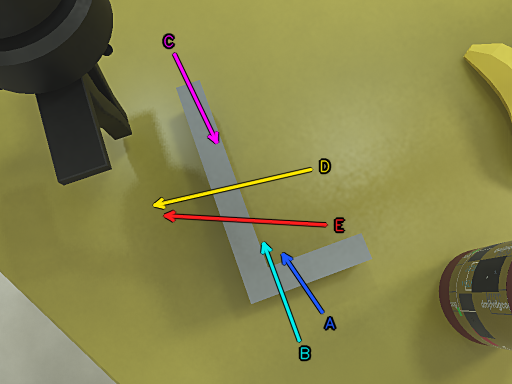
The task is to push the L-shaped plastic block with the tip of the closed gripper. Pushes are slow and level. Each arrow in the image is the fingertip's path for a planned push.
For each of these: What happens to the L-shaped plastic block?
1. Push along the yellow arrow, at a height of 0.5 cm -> It slides, and turns counterclockwise by about 25° (seen from above).
